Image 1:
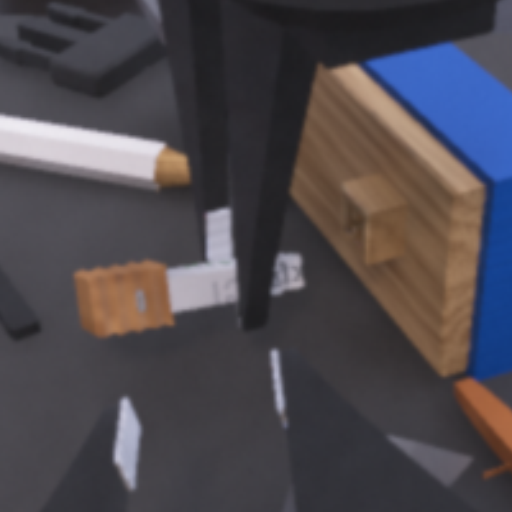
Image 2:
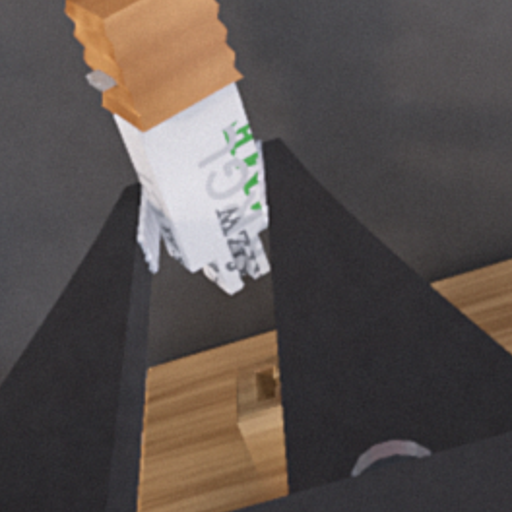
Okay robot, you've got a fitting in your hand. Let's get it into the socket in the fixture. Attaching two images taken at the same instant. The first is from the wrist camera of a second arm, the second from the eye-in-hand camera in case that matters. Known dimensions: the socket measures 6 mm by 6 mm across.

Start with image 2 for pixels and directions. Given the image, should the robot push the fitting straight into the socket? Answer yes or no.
No. Swing the fitting's back end 5 degrees to the far side, pivoting on its leading end. Turn it 29 degrees clockwise, as seen from its back end. Shift the fitting 5.9 mm to the near side. Then slide it straight in.
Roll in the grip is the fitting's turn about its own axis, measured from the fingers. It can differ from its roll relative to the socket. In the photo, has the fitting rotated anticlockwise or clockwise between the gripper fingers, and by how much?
It has rotated 29° anticlockwise between the fingers.
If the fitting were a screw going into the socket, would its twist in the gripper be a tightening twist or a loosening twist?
It would be a loosening twist of 29 degrees.
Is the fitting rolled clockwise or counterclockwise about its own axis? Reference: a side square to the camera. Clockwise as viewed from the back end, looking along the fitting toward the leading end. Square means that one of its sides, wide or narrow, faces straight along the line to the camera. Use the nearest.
Counterclockwise
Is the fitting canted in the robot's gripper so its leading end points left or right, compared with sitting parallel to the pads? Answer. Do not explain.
Left
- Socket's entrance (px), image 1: (353, 224)
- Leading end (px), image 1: (296, 269)
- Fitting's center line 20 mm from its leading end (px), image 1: (190, 286)
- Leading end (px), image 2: (238, 273)
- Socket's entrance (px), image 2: (279, 378)
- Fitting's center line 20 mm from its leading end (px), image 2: (187, 133)
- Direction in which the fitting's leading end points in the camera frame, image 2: [0.30, 0.84, 0.45]
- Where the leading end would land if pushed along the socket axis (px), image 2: (269, 352)
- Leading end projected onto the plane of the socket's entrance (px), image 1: (354, 253)
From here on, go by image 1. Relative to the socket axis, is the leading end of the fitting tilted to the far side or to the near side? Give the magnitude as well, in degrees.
1 degree to the far side
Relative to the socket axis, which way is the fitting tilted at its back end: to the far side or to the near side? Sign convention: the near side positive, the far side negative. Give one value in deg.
+1
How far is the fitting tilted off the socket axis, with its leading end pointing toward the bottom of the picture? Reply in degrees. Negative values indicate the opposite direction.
+5
